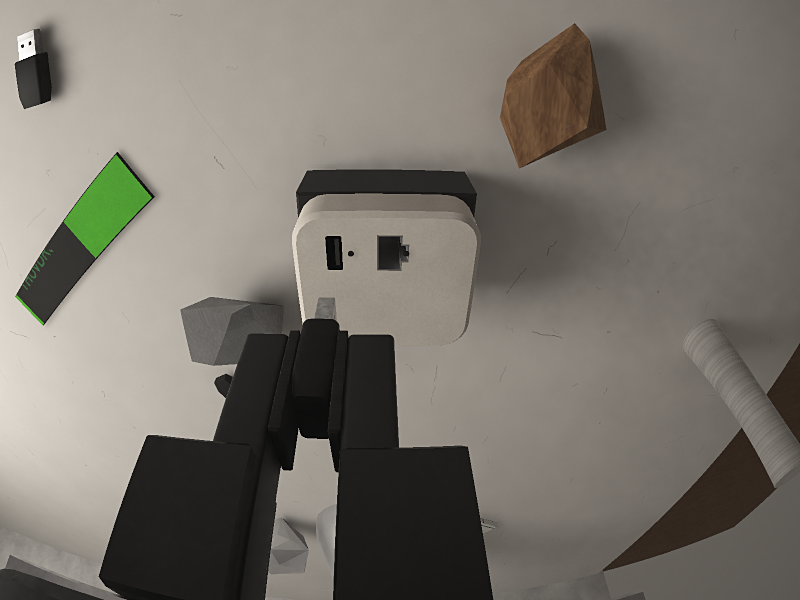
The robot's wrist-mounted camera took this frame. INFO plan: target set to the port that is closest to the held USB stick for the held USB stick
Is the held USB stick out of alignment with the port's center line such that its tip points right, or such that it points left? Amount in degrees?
0°
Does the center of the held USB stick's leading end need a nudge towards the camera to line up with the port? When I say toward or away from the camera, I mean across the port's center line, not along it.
Yes
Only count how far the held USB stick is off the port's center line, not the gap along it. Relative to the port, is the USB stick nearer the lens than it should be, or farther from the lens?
Farther
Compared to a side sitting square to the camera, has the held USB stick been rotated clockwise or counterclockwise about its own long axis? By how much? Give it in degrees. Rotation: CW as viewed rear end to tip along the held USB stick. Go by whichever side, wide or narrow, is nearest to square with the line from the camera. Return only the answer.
Counterclockwise, 11°
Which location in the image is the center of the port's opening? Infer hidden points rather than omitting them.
x=334, y=253
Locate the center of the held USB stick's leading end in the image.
x=328, y=315
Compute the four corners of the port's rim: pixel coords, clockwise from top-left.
x=325, y=236, x=341, y=235, x=343, y=270, x=327, y=270
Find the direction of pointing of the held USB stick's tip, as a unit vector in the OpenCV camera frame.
[-0.05, -0.58, 0.81]
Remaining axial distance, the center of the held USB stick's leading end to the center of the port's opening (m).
0.0299 m
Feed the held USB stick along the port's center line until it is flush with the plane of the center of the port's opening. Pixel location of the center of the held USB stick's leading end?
x=337, y=258
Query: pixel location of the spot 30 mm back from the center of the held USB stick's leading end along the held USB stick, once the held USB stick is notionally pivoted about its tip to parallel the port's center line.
x=315, y=400
